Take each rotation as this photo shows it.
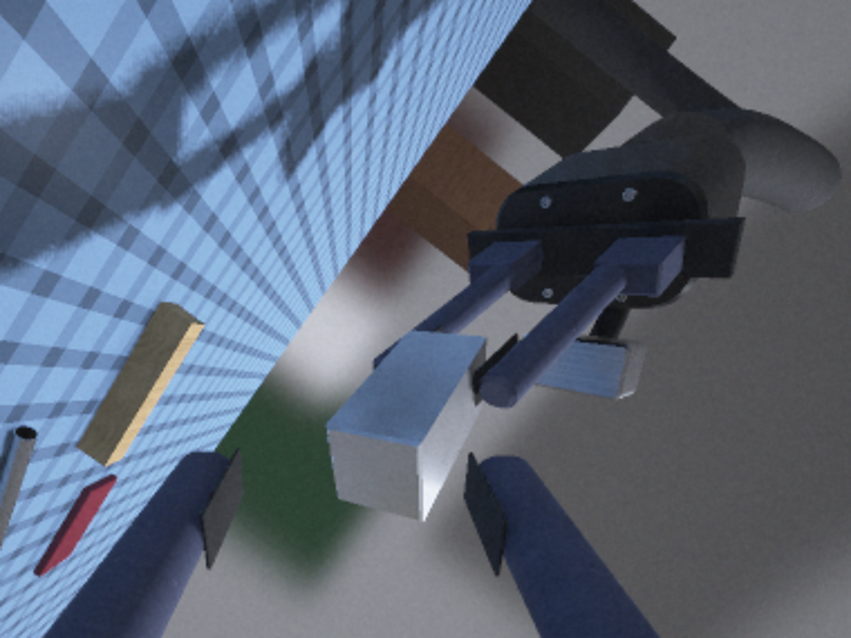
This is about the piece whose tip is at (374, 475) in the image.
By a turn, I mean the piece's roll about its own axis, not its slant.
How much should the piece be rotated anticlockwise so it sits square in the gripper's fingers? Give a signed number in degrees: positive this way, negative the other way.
+6
